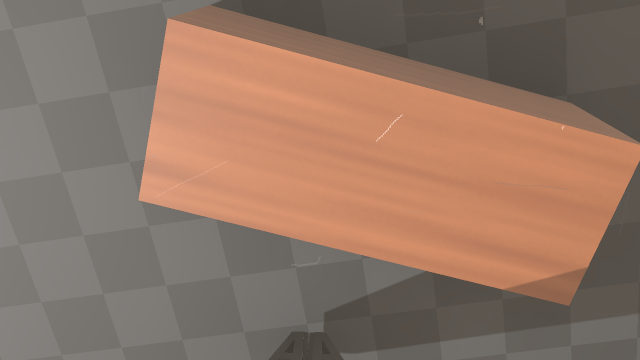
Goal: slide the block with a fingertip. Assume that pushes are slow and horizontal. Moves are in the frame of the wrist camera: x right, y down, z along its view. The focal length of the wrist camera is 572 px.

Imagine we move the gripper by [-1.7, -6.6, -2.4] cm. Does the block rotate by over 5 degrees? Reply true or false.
true
